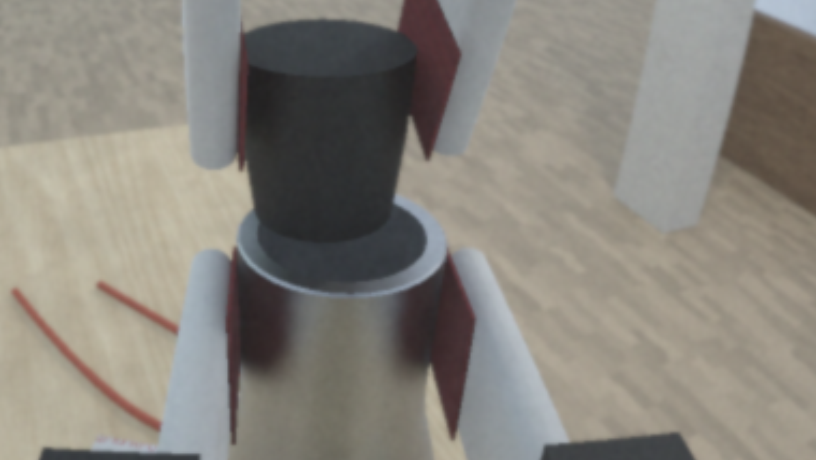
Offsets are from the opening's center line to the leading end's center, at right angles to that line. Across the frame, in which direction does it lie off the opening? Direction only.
left

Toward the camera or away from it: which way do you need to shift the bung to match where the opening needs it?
Toward

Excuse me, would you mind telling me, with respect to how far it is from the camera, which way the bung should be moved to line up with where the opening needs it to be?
Nearer the camera

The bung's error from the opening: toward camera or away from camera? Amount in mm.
Away from camera, 7.7 mm.
